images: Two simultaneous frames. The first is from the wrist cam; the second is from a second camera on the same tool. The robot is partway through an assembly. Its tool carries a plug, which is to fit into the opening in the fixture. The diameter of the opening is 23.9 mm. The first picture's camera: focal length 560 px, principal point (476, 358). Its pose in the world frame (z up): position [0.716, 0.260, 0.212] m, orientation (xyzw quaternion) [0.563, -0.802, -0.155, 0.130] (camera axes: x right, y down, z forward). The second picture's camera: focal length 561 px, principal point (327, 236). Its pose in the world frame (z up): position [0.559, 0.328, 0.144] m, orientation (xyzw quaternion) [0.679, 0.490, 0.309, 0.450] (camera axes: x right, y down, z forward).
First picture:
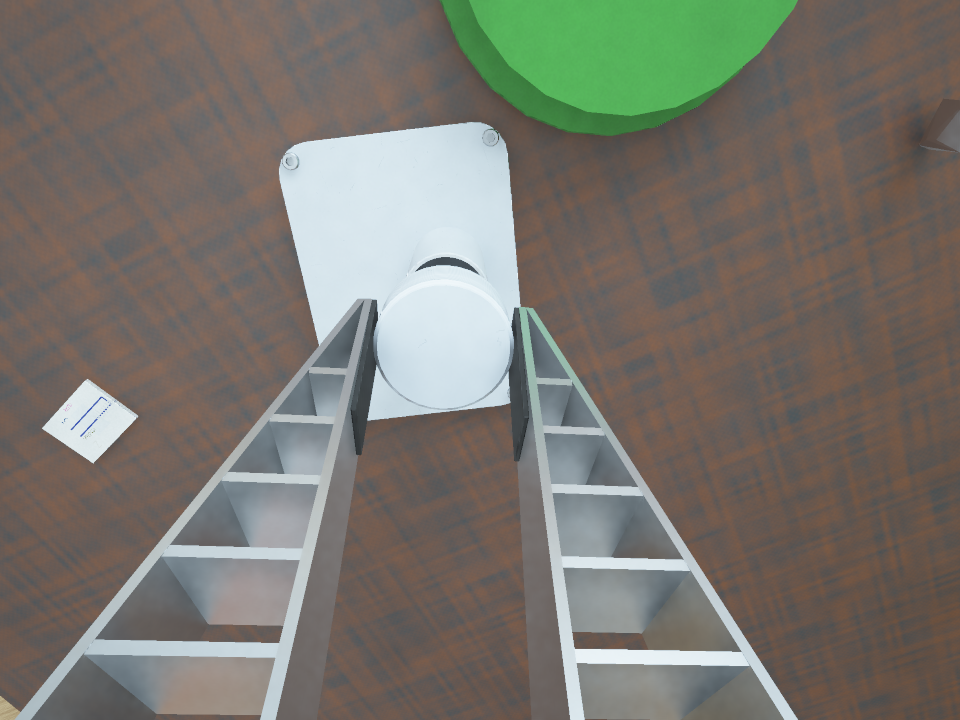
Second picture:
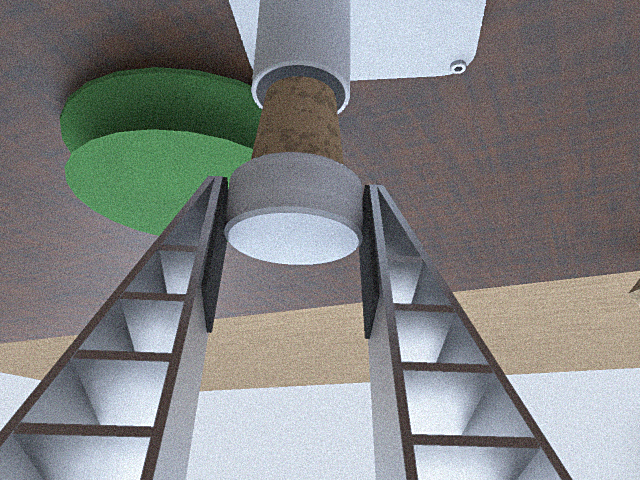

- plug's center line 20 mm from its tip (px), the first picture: (445, 319)
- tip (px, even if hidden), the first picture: (446, 297)
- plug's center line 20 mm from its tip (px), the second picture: (297, 164)
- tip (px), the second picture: (300, 99)

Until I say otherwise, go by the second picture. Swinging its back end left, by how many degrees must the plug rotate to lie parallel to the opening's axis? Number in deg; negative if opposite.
0
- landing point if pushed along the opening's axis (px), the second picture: (300, 95)
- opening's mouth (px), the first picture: (446, 296)
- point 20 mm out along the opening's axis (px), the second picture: (297, 159)
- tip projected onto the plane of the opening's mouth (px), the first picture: (446, 296)
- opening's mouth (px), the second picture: (300, 95)

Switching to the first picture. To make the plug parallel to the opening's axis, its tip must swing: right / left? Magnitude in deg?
0°
